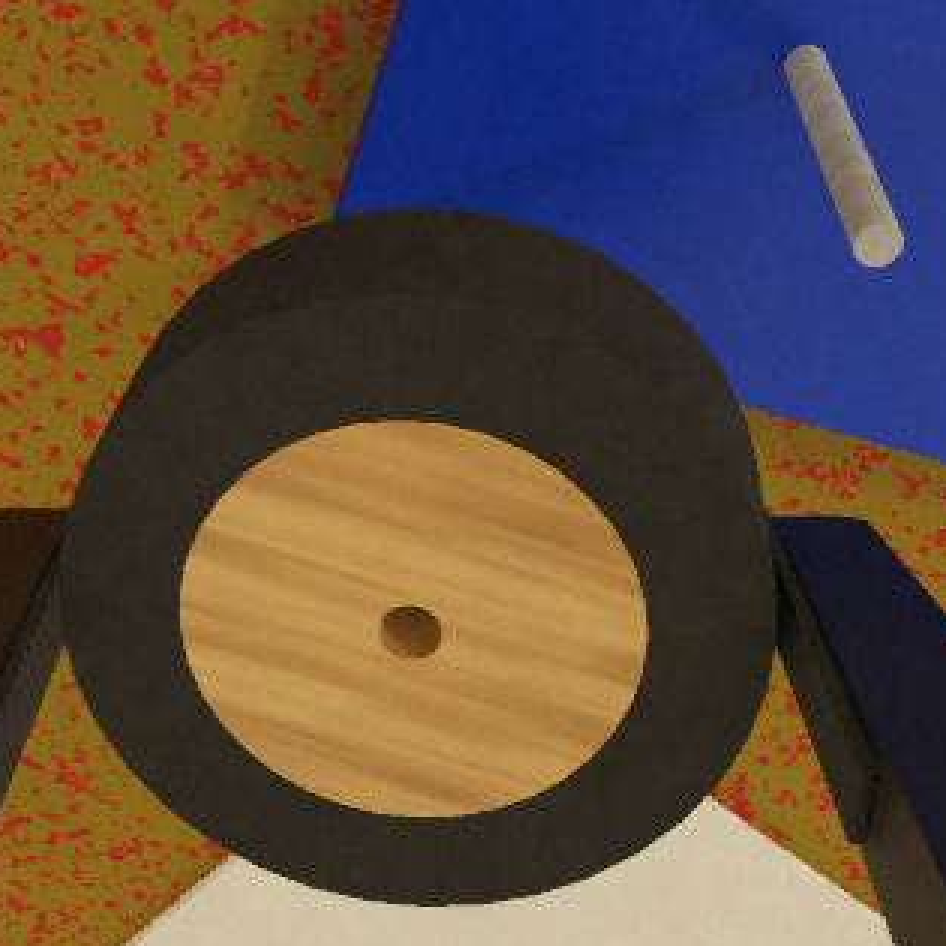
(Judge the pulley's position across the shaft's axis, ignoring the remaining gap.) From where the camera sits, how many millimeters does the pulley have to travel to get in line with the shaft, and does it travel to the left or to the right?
31.7 mm, to the right
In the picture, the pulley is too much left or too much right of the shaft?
Too much left
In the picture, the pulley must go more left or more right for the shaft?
More right
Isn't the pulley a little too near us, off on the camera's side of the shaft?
No
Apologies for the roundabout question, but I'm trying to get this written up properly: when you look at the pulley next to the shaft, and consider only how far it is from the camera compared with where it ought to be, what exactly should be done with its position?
Move it closer to the camera
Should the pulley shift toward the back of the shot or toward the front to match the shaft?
Toward the front
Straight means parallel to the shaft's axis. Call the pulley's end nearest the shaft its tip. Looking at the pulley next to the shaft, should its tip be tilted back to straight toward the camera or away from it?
Its tip should be tilted back toward the camera.
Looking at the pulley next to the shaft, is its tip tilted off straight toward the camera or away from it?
Its tip is tilted off away from the camera.
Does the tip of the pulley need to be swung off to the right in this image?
No.
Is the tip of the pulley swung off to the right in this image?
Yes.
